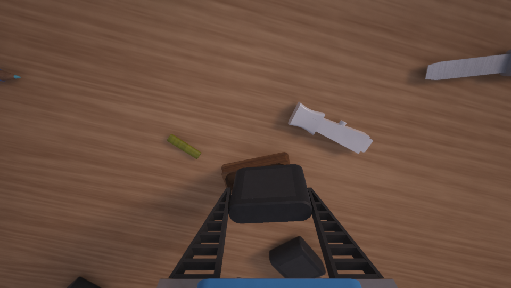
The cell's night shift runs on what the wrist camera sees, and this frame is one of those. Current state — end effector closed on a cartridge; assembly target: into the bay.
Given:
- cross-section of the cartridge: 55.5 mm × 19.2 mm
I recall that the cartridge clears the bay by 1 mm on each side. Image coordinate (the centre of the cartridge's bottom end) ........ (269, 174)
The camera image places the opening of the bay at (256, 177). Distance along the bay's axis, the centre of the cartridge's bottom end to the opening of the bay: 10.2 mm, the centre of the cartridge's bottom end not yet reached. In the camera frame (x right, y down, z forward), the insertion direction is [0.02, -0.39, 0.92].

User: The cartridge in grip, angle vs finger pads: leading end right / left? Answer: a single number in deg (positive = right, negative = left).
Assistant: 2.9
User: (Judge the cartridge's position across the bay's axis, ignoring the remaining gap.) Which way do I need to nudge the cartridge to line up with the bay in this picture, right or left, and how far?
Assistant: Left, 10.8 mm
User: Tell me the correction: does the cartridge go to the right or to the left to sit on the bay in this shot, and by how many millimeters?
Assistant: To the left, 10.8 millimeters
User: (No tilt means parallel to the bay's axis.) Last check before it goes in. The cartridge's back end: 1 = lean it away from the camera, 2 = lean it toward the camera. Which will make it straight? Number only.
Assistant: 2
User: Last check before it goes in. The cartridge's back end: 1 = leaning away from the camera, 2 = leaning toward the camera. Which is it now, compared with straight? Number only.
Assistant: 1
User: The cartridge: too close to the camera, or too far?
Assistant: Too close
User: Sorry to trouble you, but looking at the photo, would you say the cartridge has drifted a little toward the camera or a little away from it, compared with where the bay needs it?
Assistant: toward
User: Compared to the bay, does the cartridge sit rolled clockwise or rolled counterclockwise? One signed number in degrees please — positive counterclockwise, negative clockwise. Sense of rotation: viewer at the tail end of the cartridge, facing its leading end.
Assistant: -6.1
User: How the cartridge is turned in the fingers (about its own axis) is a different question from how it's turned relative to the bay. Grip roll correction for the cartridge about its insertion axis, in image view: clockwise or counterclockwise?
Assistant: clockwise
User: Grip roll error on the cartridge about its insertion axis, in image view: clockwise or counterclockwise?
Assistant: counterclockwise
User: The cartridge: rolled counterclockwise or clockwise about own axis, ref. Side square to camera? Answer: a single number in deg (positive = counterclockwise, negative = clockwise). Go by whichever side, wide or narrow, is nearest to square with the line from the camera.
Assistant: 4.8
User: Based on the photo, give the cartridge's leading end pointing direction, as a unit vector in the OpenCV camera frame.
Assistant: [0.05, -0.51, 0.86]
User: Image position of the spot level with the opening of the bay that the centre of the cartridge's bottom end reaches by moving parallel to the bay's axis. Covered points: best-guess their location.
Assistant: (268, 168)
